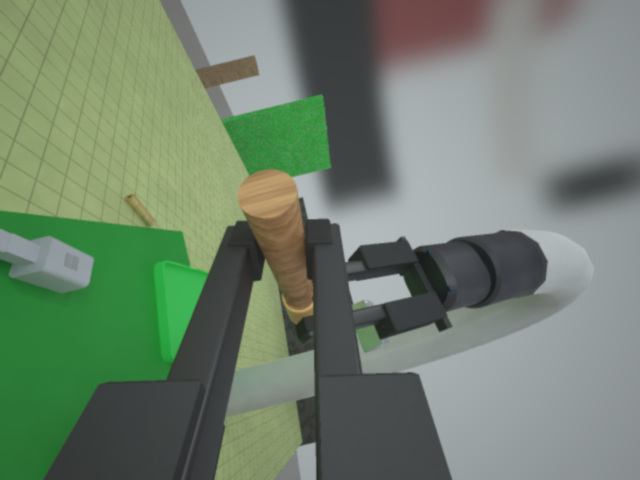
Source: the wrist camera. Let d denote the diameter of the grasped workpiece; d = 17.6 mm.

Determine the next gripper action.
Shift the grasped workpiece 2 mm farther from the camera. Then push it straight in.

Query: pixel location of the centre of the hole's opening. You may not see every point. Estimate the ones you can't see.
(299, 295)

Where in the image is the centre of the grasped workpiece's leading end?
(298, 292)

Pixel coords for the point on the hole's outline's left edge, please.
(284, 298)

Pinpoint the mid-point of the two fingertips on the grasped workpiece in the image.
(284, 238)

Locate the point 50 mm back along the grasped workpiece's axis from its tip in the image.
(287, 257)

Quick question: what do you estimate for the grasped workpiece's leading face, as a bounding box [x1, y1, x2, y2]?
[283, 278, 313, 307]

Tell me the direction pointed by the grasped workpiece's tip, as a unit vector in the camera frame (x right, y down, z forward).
[0.03, 0.47, 0.88]

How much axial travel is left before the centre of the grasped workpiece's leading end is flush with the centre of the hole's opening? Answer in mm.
11 mm

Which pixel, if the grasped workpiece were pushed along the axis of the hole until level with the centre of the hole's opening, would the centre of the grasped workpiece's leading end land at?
(299, 297)

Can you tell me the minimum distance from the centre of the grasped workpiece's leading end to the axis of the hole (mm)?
2 mm
